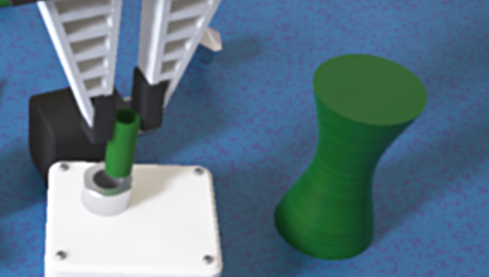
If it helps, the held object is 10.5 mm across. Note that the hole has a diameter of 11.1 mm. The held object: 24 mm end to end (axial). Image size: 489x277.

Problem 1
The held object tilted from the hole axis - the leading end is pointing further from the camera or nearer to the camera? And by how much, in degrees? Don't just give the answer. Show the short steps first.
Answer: If it were straight, the held object would be seen about 48° from end-on
It's seen about 49° from end-on
Its top leans 49 - 48 = 1° further from the camera, so its leading end points nearer to the camera
Final answer: nearer, 1 deg
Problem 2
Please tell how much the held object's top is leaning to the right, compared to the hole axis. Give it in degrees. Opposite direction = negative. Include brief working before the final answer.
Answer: Leading end at (118, 168)
20 mm back along its center line: (124, 126)
If it were straight, that would be at (121, 127)
The difference has a component of 2.7 px to the right
At about 2.8 px/mm, that's 2.7 / 2.8 = 1.0 mm
Its top leans asin(1.0 / 20) = 3° that way, so its leading end points to the left
Final answer: 3
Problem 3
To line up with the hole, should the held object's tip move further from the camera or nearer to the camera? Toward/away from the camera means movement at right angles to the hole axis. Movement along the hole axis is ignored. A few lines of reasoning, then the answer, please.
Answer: Leading end at (118, 168), hole at (107, 178)
Gap along the axis ≈ 3.2 mm
Pushed straight in, it lands at (117, 175)
Its miss has a component of 4.6 px further from the camera
Scale that way ≈ 1.83 px/mm
Offset = 4.6 / 1.83 = 2.5 mm
Final answer: nearer
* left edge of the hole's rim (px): (92, 177)
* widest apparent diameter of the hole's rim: 30 px
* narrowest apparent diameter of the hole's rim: 20 px
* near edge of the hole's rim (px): (106, 189)
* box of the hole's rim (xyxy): [92, 168, 122, 189]
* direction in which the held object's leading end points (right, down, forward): [-0.08, 0.66, 0.75]
